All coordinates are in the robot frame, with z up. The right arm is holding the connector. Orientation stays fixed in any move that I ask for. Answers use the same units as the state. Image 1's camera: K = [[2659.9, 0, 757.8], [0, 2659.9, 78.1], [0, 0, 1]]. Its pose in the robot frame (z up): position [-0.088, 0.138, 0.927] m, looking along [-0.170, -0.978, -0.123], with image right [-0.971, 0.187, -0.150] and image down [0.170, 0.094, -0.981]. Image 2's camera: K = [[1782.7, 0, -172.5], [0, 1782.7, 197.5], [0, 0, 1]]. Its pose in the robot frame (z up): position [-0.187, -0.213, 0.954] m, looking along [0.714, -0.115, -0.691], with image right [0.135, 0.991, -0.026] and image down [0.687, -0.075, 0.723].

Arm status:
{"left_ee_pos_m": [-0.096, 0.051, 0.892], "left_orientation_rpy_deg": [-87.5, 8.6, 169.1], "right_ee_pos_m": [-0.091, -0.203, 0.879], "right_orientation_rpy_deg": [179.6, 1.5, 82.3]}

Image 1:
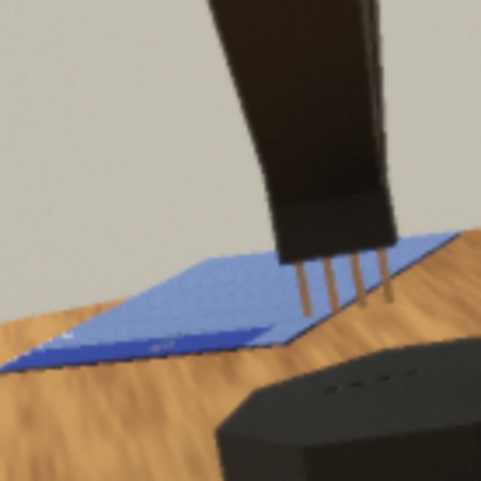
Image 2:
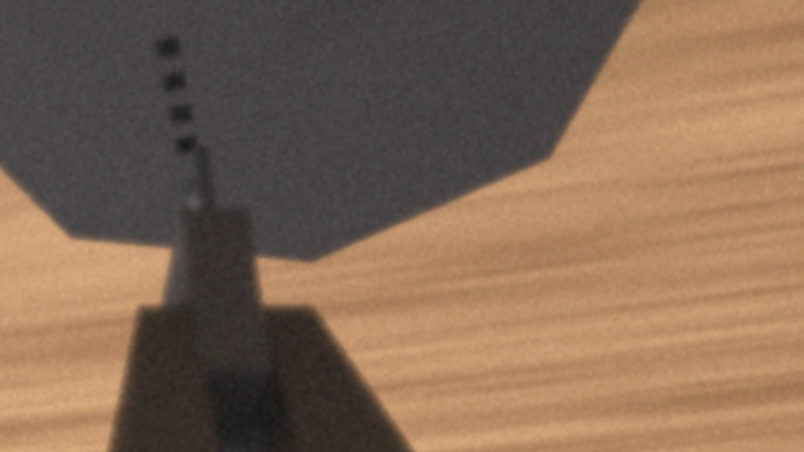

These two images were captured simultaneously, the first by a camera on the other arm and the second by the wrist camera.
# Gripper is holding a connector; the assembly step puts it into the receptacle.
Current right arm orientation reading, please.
[179.6, 1.5, 82.3]
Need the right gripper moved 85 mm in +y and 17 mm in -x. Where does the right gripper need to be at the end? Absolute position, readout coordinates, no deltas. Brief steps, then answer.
Now at [-0.091, -0.203, 0.879]
Move by [-0.017, 0.085, 0.000]
x: -0.091 - 0.017 = -0.108
y: -0.203 + 0.085 = -0.118
z: 0.879 + 0.000 = 0.879
Answer: [-0.108, -0.118, 0.879]
